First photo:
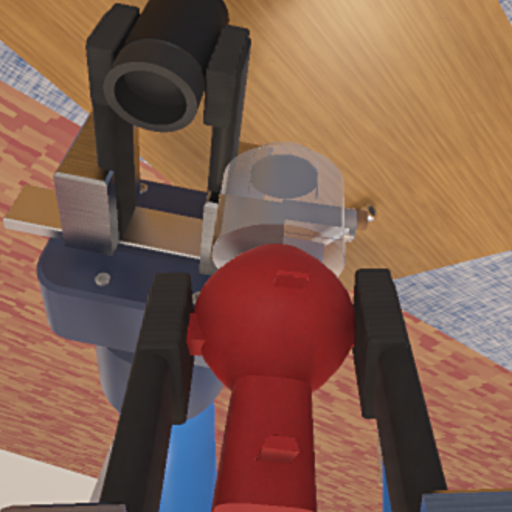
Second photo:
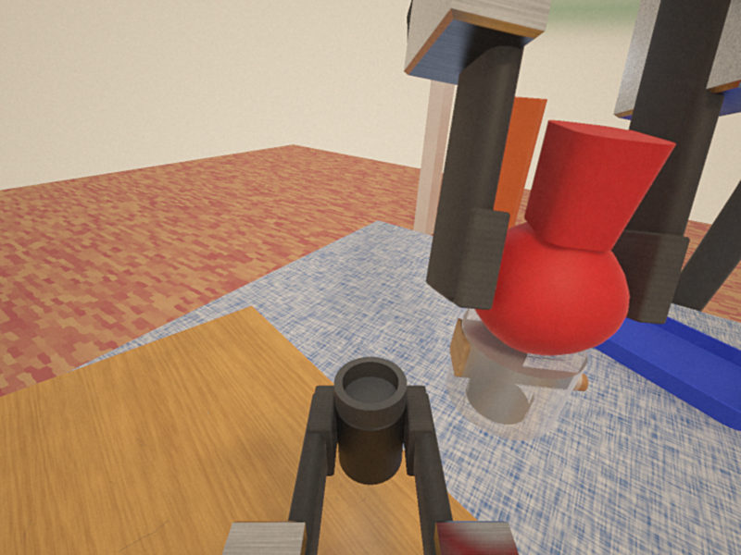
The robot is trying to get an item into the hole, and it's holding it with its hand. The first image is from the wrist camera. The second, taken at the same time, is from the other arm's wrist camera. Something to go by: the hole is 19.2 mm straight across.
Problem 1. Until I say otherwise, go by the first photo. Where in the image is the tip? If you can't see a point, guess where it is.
(285, 161)

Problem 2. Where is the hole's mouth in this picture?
(150, 98)

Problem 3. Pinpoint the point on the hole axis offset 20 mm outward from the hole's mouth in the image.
(124, 156)

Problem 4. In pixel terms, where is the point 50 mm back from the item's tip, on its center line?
(272, 346)

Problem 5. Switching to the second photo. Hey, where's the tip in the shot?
(492, 409)

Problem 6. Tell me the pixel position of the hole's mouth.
(370, 381)

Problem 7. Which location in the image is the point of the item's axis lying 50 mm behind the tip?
(549, 267)

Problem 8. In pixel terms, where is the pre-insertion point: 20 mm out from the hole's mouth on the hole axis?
(370, 333)

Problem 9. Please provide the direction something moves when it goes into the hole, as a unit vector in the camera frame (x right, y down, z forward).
[0.00, 0.88, 0.48]

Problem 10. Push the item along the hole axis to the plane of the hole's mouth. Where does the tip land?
(491, 411)

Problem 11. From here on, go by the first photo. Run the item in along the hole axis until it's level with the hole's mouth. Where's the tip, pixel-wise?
(285, 158)

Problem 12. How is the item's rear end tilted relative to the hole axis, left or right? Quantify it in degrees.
Right, 6.1°

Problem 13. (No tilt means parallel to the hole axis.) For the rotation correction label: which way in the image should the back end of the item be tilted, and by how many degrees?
Left, 6.1°

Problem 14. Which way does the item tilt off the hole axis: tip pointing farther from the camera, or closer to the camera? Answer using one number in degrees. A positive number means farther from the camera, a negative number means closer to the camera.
-1.2

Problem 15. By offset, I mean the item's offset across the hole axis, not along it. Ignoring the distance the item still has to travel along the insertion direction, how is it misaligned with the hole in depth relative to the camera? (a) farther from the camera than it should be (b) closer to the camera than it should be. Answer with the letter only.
a

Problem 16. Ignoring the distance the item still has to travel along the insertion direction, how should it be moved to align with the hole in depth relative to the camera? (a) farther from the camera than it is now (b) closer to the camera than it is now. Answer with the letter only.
b
